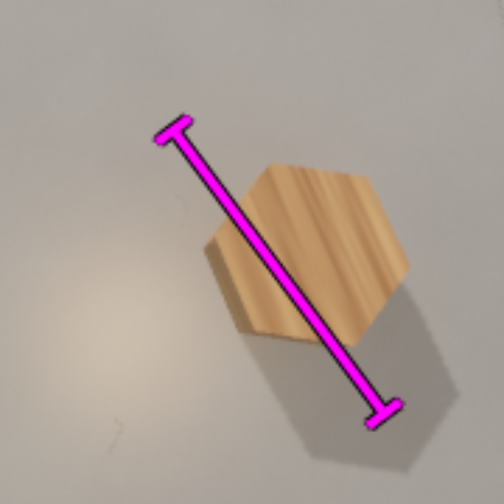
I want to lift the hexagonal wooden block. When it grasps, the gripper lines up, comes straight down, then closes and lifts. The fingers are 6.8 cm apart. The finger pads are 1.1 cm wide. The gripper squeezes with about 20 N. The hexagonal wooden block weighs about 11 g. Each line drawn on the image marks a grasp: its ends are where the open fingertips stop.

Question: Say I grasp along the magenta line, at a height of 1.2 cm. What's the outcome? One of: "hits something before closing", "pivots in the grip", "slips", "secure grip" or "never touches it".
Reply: secure grip
